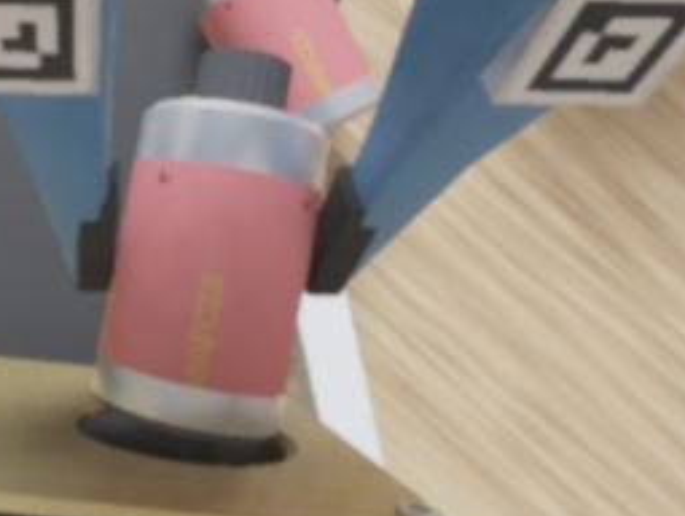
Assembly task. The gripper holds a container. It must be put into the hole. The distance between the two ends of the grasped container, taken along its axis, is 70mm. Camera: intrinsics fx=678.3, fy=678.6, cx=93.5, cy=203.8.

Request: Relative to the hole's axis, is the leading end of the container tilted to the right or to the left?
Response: left
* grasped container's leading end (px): [181, 414]
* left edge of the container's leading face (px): [100, 395]
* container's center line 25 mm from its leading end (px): [205, 286]
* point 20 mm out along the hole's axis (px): [189, 322]
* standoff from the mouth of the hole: 2 mm
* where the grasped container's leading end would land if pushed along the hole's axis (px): [180, 424]
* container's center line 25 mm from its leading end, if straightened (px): [193, 285]
